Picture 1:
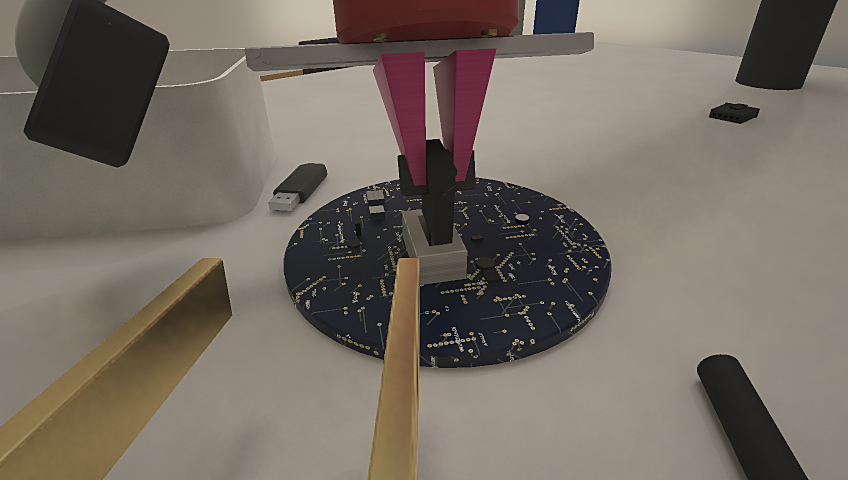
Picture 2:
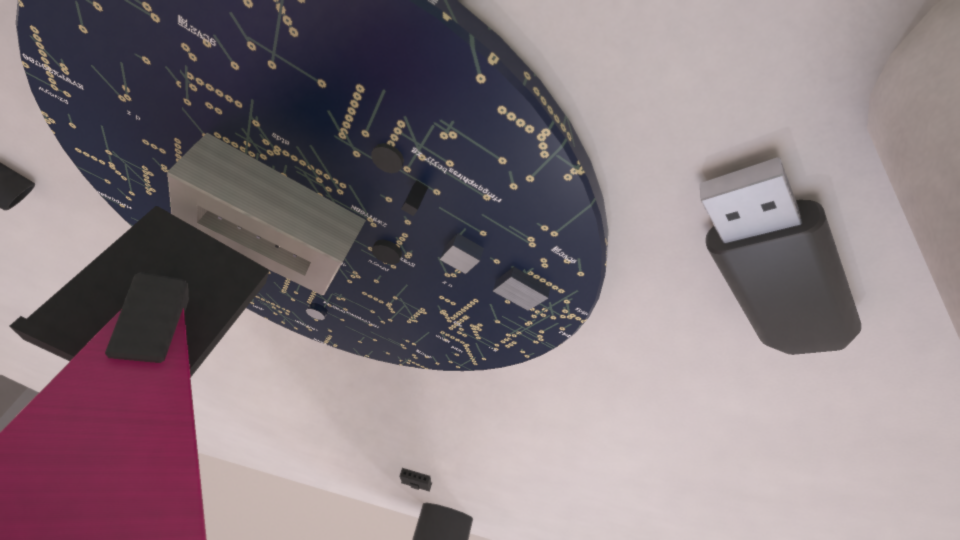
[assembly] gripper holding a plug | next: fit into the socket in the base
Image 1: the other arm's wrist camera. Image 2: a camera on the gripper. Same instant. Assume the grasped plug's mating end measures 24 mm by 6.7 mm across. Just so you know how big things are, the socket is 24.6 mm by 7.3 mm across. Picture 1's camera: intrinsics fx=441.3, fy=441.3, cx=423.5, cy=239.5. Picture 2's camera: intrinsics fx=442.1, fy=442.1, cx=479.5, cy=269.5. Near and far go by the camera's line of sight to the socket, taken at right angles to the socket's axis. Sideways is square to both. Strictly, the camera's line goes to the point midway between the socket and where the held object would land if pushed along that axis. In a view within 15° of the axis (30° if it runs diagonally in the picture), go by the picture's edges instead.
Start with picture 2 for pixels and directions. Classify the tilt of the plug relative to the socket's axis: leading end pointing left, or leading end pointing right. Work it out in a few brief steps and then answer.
Leading end at (214, 245)
10 mm back along its center line: (180, 282)
If it were straight, that would be at (184, 283)
The difference has a component of 4.3 px left
At about 5.85 px/mm, that's 4.3 / 5.85 = 0.7 mm
Its tail end leans asin(0.7 / 10) = 4° that way, so its leading end points right
Answer: Right

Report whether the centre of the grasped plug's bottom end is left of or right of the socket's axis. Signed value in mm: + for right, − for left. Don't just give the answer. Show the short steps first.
Leading end at (214, 245), socket at (254, 242)
Gap along the axis ≈ 4.5 mm
Pushed straight in, it lands at (227, 230)
Its miss has a component of 29.2 px left
Scale that way ≈ 5.16 px/mm
Offset = 29.2 / 5.16 = 5.7 mm
Answer: -5.7

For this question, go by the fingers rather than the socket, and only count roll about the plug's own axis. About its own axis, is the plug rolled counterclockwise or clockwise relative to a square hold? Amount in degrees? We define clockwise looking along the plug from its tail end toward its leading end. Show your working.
Across its leading end, its midline runs from (158, 213) to (268, 275)
Square in the fingers, that would run from (158, 213) to (268, 275)
So it's rolled about 0°
Answer: 0°

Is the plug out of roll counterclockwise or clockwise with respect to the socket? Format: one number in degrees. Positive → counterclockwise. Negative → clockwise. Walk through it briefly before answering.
Across its leading end, its midline runs from (158, 213) to (268, 275)
Matched to the socket, that would run from (158, 213) to (268, 275)
So it's rolled about 0°
Answer: 0
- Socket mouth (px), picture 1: (431, 229)
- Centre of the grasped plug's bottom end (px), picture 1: (436, 226)
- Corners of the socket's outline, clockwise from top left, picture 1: (417, 215), (434, 213), (448, 244), (429, 246)
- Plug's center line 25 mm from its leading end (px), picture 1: (437, 166)
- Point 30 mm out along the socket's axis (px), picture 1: (431, 157)
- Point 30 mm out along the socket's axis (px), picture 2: (162, 367)
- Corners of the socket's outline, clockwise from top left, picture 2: (196, 204), (311, 262), (305, 275), (196, 222)
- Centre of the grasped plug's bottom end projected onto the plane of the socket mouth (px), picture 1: (436, 236)
